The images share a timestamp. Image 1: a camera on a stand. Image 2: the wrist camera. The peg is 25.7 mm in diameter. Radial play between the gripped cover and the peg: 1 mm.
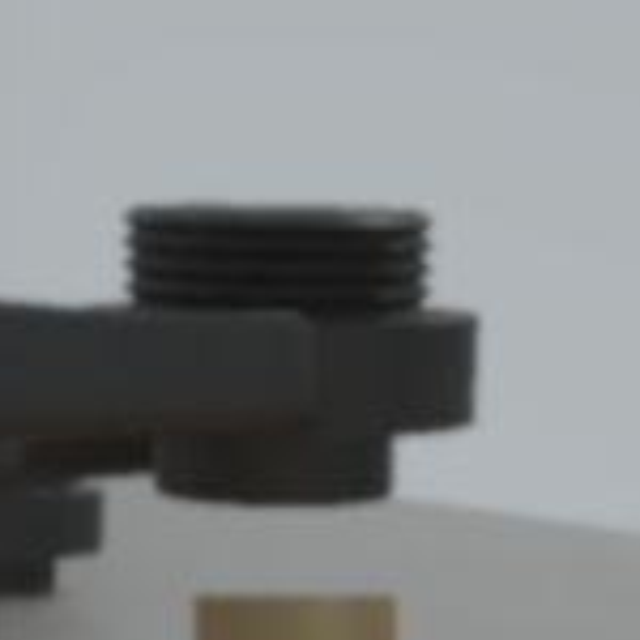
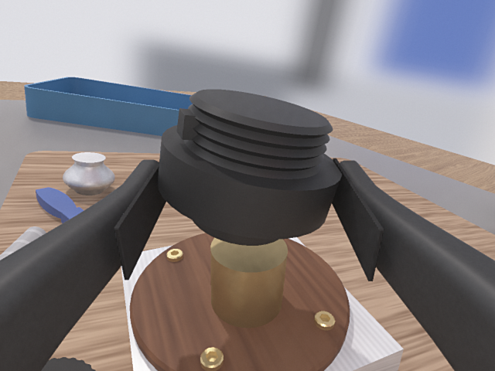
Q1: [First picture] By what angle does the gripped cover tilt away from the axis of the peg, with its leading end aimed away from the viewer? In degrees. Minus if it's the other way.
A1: 9.3
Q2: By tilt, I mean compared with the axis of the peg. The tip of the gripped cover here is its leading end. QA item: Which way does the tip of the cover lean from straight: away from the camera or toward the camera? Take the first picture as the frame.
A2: The tip leans 9.3° away from the camera.
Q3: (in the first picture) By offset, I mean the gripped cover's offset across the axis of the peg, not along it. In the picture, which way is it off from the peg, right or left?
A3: left
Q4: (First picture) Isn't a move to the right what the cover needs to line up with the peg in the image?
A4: Yes
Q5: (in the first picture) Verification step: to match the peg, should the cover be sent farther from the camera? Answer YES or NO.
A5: NO
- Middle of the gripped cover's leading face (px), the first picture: (274, 492)
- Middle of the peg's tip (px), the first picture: (294, 595)
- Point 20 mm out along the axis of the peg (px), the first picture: (294, 434)
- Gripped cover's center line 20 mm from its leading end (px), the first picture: (276, 330)
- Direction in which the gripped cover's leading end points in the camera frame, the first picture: [-0.02, 0.96, 0.29]
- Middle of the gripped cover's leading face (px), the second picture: (238, 217)
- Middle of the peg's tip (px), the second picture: (249, 246)
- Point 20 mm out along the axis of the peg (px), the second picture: (251, 193)
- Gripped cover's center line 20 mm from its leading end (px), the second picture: (251, 157)
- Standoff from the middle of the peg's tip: 13.0 mm
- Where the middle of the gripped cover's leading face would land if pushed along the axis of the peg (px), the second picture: (237, 251)
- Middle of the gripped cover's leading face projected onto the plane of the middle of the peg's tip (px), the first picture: (274, 595)
